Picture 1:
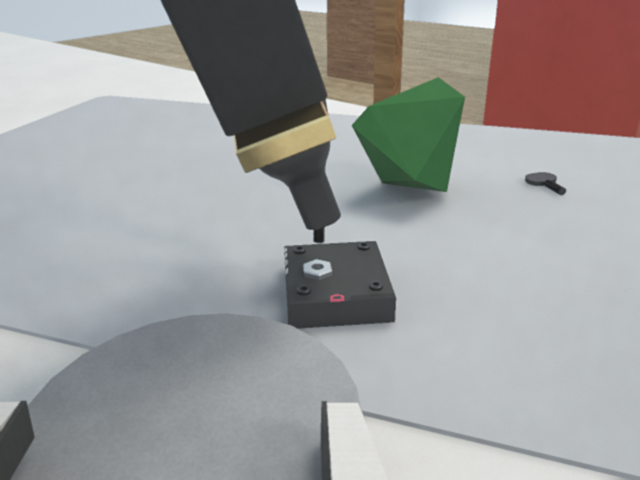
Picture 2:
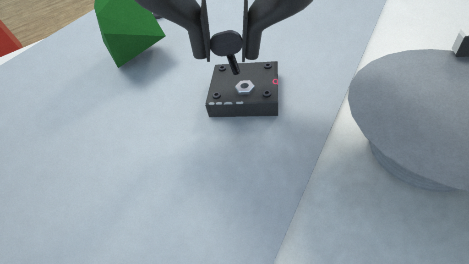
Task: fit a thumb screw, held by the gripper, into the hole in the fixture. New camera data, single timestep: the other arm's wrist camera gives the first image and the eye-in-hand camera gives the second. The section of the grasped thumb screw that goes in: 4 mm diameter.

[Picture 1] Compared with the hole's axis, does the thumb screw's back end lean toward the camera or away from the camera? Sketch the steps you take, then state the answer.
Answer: Lower end at (318, 241)
10 mm back along its center line: (319, 212)
If it were straight, that would be at (318, 214)
The difference has a component of 2.4 px away from the camera
At about 1.34 px/mm, that's 2.4 / 1.34 = 1.8 mm
Its back end leans asin(1.8 / 10) = 10° that way, so its lower end points toward the camera
=> Away

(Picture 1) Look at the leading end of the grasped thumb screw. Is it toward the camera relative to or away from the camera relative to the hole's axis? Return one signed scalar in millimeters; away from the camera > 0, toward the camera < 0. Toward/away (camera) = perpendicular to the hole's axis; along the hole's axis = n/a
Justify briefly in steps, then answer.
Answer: Picture 1: lower end at (318, 241), hole at (317, 266)
Picture 2: lower end at (236, 72), hole at (244, 85)
Let g be the gap along the axis, d the offset away from picture 1's camera, and s the offset to the right in picture 1
s ≈ 0.6 mm
In picture 1 it looks 8.2 mm out along the axis: 0.86 g + 0.51 d = 8.2
In picture 2 it looks -2.9 mm across the axis (right is positive): -0.97 d + 0.24 s = -2.9
Solving: g = 7.7 mm, d = 3.1 mm
=> 3.1
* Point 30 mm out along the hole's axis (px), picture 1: (315, 182)
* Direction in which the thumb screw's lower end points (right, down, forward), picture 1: [-0.01, 0.95, 0.31]
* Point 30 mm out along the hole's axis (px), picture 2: (236, 31)
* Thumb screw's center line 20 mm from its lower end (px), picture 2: (223, 36)
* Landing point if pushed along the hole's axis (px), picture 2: (238, 84)
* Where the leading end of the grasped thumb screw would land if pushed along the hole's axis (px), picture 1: (319, 261)
